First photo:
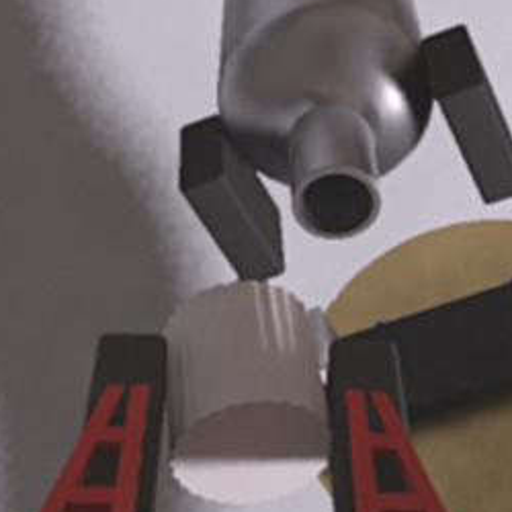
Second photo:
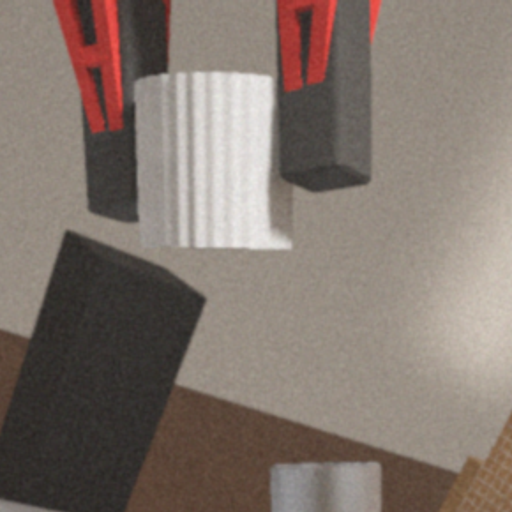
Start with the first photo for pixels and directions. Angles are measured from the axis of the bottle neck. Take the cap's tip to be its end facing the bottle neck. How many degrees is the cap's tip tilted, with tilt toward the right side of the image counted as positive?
-6°
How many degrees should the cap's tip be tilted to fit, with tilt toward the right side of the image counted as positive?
6°
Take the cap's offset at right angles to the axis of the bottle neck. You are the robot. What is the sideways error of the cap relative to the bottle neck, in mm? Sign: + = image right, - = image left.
-16 mm
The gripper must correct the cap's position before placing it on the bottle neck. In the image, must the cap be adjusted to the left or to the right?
To the right
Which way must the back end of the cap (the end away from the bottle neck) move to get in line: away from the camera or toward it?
Toward it
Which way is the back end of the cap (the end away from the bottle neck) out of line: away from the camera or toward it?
Away from the camera
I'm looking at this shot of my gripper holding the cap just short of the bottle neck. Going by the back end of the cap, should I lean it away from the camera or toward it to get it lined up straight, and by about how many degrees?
Toward the camera, 8°
